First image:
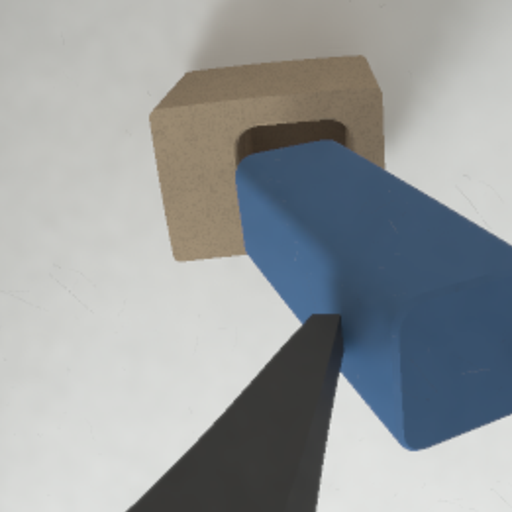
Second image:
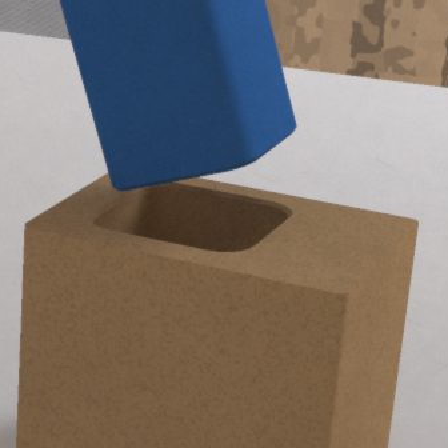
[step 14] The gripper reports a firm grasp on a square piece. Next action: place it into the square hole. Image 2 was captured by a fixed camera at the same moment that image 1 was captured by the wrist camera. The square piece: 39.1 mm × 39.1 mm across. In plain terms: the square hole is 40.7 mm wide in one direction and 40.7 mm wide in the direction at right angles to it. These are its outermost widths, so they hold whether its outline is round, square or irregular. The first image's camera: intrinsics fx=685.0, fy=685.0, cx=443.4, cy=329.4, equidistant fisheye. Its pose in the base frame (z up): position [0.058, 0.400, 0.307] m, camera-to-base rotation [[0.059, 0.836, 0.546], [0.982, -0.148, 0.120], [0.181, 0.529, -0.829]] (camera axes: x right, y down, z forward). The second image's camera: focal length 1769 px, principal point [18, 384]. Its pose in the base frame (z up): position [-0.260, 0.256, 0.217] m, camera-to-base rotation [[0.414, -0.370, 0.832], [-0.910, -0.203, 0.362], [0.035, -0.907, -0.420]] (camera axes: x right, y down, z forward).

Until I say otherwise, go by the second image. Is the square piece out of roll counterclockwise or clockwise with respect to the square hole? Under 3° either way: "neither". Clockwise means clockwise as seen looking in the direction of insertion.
neither
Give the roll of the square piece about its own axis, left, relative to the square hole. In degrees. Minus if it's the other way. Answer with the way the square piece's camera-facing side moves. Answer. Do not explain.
0.0
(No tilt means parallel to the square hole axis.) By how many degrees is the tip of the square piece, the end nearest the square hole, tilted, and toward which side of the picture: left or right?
19.5° to the right
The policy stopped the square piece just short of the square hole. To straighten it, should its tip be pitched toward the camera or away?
Its tip should be pitched away from the camera.
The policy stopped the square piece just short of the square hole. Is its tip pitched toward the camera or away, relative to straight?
Its tip is pitched toward the camera.
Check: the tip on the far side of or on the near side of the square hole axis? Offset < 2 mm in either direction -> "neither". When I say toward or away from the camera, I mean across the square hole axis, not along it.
Far side
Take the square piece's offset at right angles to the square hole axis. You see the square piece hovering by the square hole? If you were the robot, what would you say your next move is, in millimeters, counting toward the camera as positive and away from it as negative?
+2.8 mm
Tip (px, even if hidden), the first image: [293, 200]
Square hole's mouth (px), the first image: [296, 177]
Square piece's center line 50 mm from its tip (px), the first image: [352, 252]
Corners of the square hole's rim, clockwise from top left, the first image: [234, 129], [350, 118], [356, 224], [247, 234]
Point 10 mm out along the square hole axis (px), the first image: [296, 187]
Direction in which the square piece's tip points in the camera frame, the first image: [-0.52, -0.45, 0.73]
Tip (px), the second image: [206, 160]
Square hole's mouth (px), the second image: [191, 214]
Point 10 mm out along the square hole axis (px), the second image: [194, 176]
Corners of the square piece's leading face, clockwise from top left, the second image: [110, 194], [170, 154], [300, 127], [246, 167]
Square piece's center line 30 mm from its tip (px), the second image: [174, 42]
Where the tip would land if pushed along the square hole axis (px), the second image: [202, 211]
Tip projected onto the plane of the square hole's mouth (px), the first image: [294, 187]
